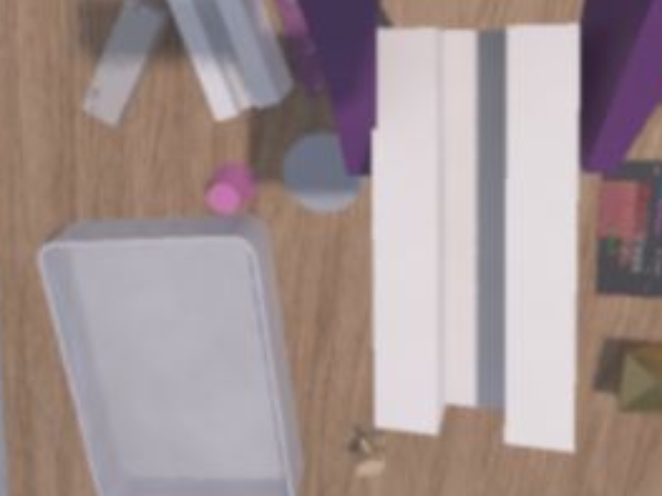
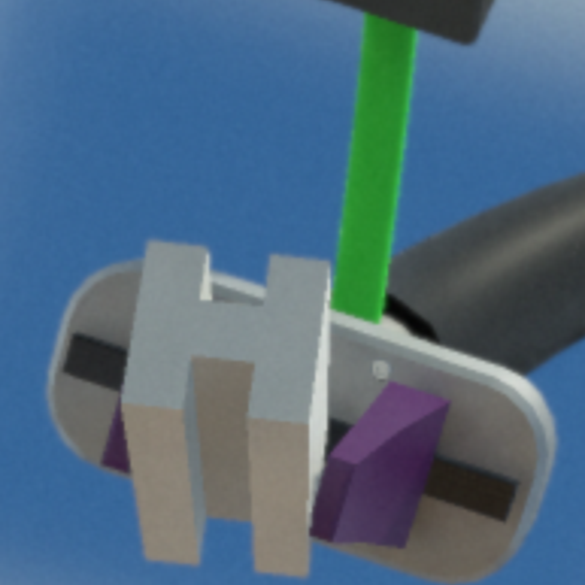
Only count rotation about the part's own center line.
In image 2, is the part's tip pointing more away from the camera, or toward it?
toward

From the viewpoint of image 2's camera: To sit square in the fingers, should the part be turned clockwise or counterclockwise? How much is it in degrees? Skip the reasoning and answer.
13.5° clockwise

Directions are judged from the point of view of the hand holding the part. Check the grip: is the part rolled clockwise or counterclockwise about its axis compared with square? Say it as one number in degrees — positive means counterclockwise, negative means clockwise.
-13.5

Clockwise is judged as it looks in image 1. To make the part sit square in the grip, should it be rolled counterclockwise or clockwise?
counterclockwise

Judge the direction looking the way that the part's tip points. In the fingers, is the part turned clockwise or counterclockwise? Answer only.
clockwise
